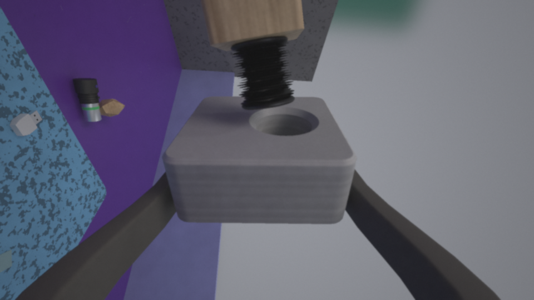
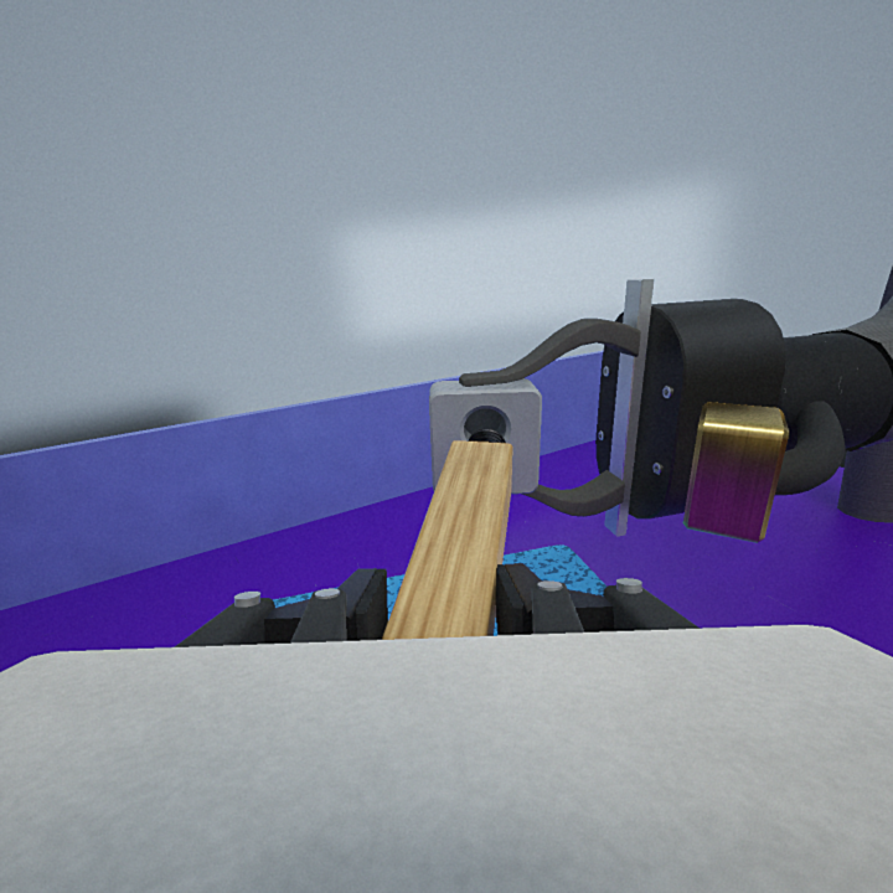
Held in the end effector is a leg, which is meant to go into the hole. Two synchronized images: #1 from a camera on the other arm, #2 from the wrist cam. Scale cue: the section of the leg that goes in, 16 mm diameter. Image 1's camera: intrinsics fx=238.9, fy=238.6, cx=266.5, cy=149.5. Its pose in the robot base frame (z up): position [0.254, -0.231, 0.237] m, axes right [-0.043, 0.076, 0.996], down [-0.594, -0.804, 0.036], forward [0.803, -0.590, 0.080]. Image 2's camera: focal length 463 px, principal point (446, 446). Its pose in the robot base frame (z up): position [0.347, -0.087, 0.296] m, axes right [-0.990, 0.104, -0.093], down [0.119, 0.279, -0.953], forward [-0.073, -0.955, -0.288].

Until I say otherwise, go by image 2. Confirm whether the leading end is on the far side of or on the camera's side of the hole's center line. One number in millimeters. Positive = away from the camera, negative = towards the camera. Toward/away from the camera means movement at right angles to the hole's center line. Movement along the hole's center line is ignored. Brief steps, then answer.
Image 2: leading end at (487, 445), hole at (485, 430)
Image 1: leading end at (268, 104), hole at (283, 119)
Let g be the gap along the axis, d the offset away from image 2's camera, and s the offset to the right in image 2
s ≈ -1.0 mm
In image 2 it looks 5.9 mm out along the axis: 0.34 g + 0.94 d + 0.01 s = 5.9
In image 1 it looks 4.3 mm out along the axis: 0.91 g - 0.13 d - 0.38 s = 4.3
Solving: g = 5.0 mm, d = 4.5 mm
Final answer: 4.5
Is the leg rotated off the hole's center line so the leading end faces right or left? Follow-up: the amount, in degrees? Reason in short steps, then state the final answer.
Leading end at (487, 445)
50 mm back along its center line: (468, 526)
If it were straight, that would be at (503, 505)
The difference has a component of 40.7 px left
At about 3.34 px/mm, that's 40.7 / 3.34 = 12.2 mm
Its rear end leans asin(12.2 / 50) = 14° that way, so its leading end points right
Final answer: right, 14 degrees
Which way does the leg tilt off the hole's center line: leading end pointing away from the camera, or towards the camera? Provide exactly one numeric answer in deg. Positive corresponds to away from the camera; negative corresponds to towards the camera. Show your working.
Leading end at (487, 445)
50 mm back along its center line: (468, 526)
If it were straight, that would be at (503, 505)
The difference has a component of 14.8 px away from the camera
At about 2.94 px/mm, that's 14.8 / 2.94 = 5.0 mm
Its rear end leans asin(5.0 / 50) = 6° that way, so its leading end points towards the camera
Final answer: -6
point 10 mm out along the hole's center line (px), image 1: (285, 86)
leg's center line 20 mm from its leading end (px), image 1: (256, 28)
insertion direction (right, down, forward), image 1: [0.00, 0.86, 0.52]
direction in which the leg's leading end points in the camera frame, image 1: [0.16, 0.94, 0.32]
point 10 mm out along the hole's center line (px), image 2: (487, 438)
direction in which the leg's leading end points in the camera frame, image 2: [0.19, -0.50, 0.85]
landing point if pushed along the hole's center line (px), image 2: (485, 441)
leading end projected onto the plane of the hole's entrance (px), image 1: (268, 119)
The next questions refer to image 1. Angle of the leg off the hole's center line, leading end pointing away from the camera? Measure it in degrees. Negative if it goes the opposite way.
-12
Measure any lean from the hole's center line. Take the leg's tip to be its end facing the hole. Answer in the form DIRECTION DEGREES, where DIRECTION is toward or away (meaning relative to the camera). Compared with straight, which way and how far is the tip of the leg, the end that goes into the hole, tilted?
toward 12
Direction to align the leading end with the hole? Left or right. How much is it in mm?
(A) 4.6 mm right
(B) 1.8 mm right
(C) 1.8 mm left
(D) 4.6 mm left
A
